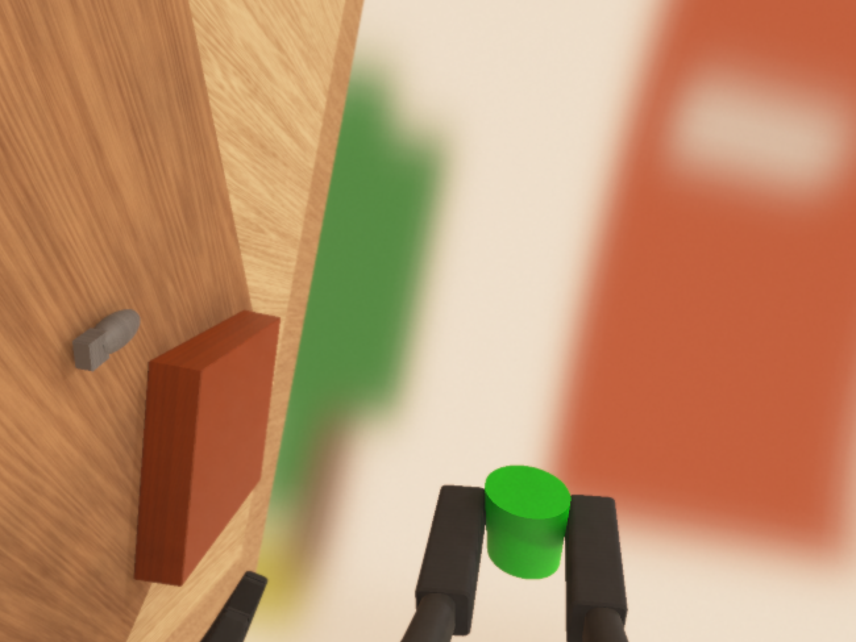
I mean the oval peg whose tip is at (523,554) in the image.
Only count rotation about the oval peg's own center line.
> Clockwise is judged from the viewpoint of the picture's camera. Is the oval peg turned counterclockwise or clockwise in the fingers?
clockwise
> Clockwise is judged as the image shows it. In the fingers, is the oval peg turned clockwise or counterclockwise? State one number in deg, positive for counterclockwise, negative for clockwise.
-12
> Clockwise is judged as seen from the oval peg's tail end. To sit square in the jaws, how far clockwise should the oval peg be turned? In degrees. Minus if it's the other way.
-12
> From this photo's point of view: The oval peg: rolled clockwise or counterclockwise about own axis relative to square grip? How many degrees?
clockwise, 12 deg
